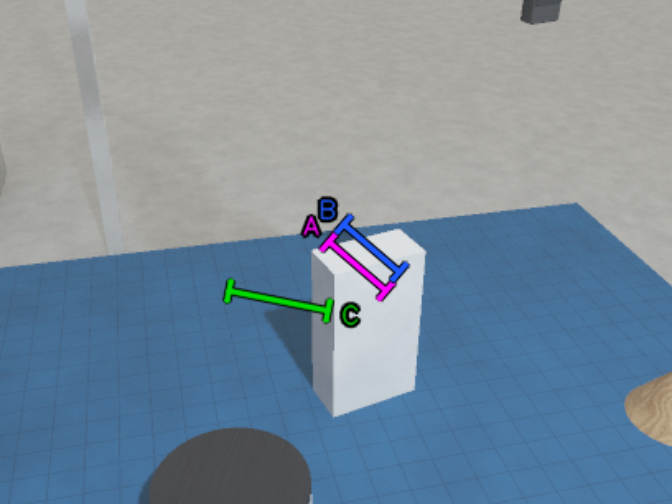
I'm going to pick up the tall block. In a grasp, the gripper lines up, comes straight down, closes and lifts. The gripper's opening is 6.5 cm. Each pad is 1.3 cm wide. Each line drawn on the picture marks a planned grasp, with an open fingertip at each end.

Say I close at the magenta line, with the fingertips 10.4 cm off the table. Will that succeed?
Yes
